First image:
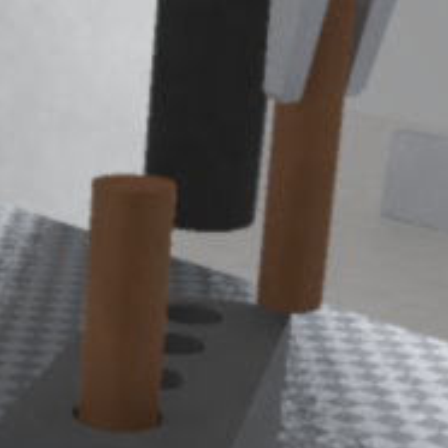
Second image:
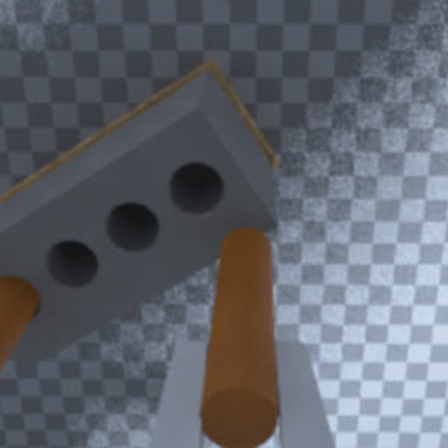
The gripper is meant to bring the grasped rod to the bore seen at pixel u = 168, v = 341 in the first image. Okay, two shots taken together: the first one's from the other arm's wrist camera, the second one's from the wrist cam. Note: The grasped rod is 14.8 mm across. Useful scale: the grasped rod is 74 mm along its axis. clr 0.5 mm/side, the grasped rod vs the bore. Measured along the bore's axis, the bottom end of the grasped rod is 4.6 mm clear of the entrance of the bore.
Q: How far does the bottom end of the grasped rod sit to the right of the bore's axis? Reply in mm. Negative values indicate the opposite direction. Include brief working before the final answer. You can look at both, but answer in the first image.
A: Leading end at [288, 303], bore at [168, 341]
Gap along the axis ≈ 4.6 mm
Pushed straight in, it lands at [286, 322]
Its miss has a component of 114.9 px right
Scale that way ≈ 4.52 px/mm
Offset = 114.9 / 4.52 = 25.4 mm
Answer: 25.4
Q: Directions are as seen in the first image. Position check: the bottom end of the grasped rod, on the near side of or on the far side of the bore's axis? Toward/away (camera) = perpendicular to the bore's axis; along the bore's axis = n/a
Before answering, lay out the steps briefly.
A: The first image: leading end at [288, 303], bore at [168, 341]
The second image: leading end at [246, 250], bore at [132, 228]
Let g be the gap along the axis, d the offset away from the first image's camera, and s the offset to the right in the first image
s ≈ 25.4 mm
In the first image it looks 11.2 mm out along the axis: 0.95 g + 0.32 d - 0.02 s = 11.2
In the second image it looks -5.9 mm out along the axis: 0.43 g - 0.81 d + 0.4 s = -5.9
Solving: g = 4.8 mm, d = 22.4 mm
Answer: far side
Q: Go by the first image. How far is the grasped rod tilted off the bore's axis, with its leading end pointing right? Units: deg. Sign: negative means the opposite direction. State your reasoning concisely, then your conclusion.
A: Leading end at [288, 303]
50 mm back along its center line: [310, 85]
If it were straight, that would be at [313, 85]
The difference has a component of 3.1 px left
At about 4.74 px/mm, that's 3.1 / 4.74 = 0.7 mm
Its back end leans asin(0.7 / 50) = 1° that way, so its leading end points right
Answer: 1
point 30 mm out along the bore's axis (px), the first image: [180, 208]
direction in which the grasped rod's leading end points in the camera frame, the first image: [-0.01, 0.94, 0.33]
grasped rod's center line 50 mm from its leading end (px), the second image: [241, 348]
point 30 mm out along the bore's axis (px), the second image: [113, 275]
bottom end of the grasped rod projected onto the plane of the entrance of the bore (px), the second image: [246, 243]
